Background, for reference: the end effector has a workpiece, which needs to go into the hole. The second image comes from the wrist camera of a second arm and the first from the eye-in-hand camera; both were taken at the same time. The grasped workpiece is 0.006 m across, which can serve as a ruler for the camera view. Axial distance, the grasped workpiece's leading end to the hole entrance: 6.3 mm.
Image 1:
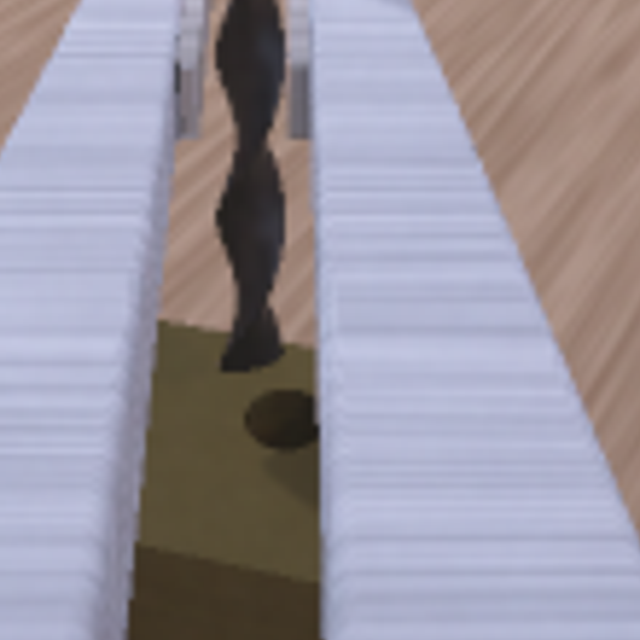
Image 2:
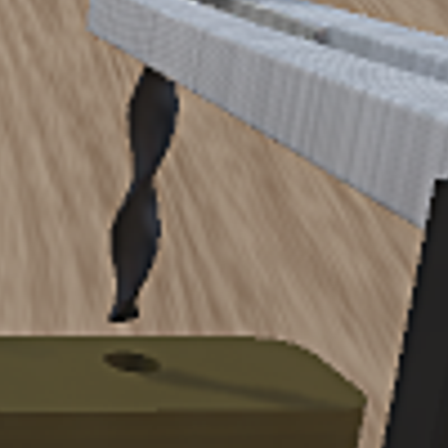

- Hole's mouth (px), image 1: (286, 418)
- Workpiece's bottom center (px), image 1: (251, 359)
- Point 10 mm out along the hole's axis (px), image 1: (286, 318)
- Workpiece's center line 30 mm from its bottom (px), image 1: (250, 37)
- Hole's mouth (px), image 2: (132, 362)
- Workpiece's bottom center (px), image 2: (123, 317)
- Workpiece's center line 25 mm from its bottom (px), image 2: (152, 114)
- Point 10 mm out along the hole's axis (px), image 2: (145, 285)
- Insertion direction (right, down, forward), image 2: [-0.11, 0.92, 0.37]
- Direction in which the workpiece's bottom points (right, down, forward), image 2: [-0.10, 0.93, 0.35]
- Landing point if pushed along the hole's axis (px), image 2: (115, 366)
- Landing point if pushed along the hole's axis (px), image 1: (251, 423)
